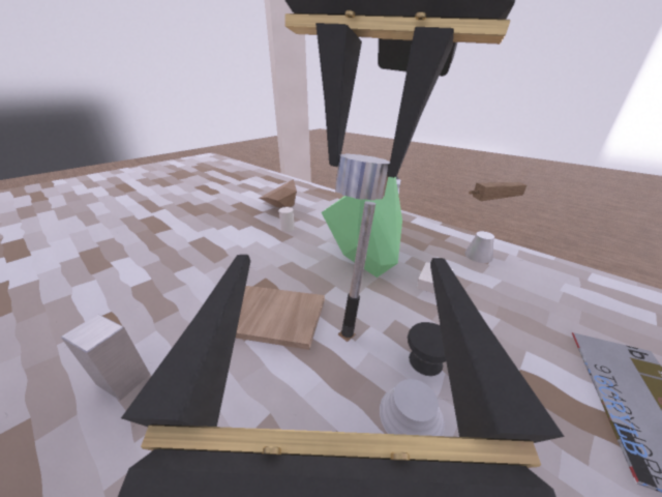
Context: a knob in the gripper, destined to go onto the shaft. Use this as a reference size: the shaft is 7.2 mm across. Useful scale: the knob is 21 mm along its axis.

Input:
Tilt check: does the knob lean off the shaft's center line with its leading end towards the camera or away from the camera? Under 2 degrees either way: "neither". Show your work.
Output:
If it were straight, the knob would be seen about 78° from end-on
It's seen about 77° from end-on
Its tail end leans 78 - 77 = 1° towards the camera, so its leading end points away from the camera
Answer: neither
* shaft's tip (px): x=370, y=203
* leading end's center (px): x=359, y=192
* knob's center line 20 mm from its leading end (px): x=364, y=160
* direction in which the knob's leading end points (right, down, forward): [-0.12, 0.89, 0.44]
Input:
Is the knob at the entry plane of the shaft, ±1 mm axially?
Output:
no
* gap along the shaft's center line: 4.9 mm
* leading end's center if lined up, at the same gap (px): x=371, y=195
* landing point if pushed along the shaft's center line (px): x=358, y=200
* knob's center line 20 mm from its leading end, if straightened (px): x=364, y=160
